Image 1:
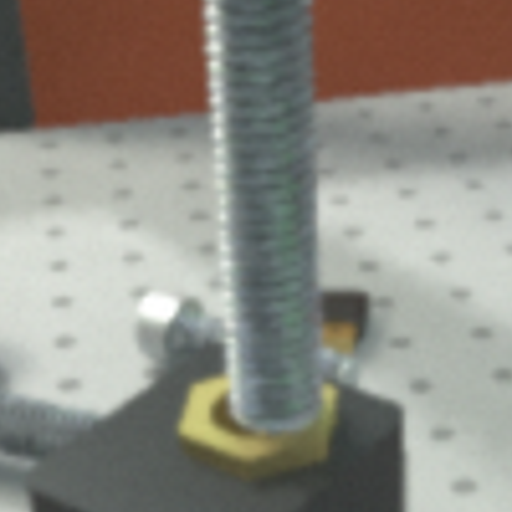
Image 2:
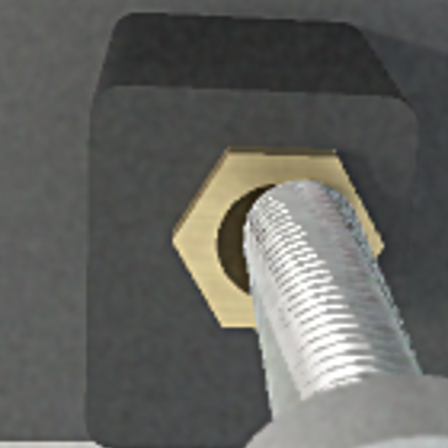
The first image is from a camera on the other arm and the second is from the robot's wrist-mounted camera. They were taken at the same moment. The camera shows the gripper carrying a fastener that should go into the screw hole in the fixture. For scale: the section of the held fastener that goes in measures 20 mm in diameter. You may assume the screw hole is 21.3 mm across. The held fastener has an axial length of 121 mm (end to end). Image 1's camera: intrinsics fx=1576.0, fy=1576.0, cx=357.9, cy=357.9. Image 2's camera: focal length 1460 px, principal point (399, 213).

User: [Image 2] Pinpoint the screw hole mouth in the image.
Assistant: (279, 243)
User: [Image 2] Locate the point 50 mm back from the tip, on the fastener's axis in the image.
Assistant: (333, 343)
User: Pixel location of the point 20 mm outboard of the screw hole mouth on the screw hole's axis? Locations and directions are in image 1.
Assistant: (253, 329)
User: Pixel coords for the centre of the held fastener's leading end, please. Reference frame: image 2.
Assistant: (300, 232)
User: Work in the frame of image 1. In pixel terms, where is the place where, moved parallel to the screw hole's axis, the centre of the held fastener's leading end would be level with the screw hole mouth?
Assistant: (278, 410)
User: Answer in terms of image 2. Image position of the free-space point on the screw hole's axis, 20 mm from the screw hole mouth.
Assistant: (286, 282)
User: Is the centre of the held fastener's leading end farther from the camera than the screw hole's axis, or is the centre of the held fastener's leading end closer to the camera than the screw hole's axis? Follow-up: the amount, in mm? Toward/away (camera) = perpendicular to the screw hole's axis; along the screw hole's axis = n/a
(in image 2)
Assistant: Closer, 1 mm
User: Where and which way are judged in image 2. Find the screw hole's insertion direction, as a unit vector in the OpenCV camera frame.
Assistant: [-0.14, -0.29, 0.95]
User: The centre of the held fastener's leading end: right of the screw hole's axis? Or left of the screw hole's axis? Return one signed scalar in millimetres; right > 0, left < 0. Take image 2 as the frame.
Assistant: 4
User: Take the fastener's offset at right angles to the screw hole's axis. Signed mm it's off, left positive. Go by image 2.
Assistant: -4 mm
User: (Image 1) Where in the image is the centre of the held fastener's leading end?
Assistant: (277, 409)
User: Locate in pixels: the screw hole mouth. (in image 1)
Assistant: (258, 410)
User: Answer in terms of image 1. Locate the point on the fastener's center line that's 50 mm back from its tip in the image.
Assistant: (267, 198)
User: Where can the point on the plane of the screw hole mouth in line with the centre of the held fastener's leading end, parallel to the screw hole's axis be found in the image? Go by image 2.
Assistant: (300, 232)
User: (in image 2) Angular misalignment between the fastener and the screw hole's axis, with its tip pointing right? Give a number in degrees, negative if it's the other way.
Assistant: -1
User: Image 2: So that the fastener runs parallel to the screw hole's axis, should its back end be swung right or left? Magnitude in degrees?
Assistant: Left, 1 deg
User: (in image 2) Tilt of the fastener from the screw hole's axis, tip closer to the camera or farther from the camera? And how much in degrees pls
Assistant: 0 deg
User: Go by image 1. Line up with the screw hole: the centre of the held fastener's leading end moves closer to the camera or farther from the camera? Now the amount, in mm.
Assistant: Farther, 1 mm
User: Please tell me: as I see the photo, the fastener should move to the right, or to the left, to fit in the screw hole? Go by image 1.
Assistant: To the left
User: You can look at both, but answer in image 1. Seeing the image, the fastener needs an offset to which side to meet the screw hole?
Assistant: The left
